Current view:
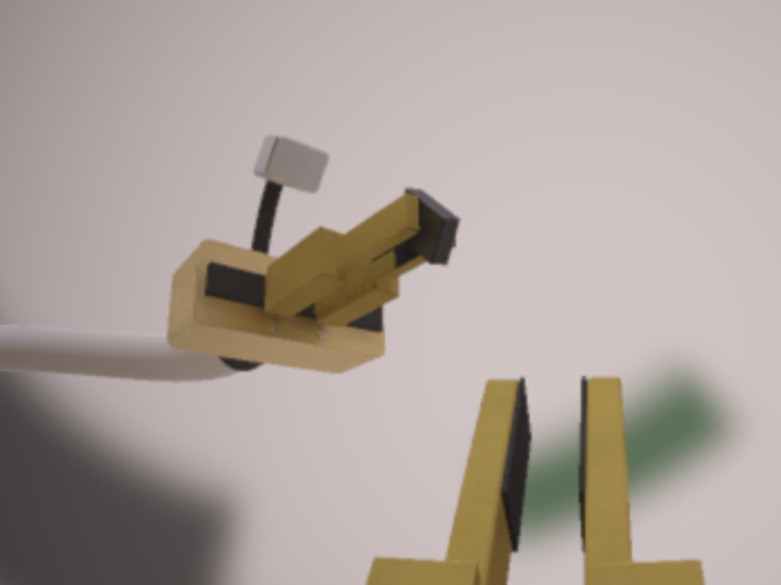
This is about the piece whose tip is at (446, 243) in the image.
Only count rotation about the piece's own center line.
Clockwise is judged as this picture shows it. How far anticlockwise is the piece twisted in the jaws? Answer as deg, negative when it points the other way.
16
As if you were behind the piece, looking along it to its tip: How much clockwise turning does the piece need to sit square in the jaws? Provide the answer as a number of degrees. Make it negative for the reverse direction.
-16
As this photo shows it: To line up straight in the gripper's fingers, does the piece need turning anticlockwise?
No
